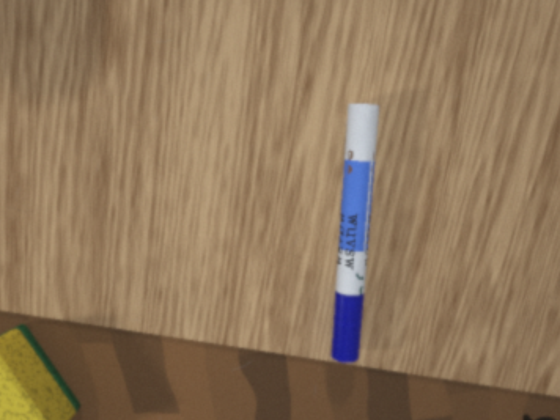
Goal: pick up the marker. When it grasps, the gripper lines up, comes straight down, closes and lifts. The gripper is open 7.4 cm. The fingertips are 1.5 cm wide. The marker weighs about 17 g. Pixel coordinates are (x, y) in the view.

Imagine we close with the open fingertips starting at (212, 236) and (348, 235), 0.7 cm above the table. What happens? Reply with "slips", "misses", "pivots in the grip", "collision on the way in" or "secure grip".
collision on the way in
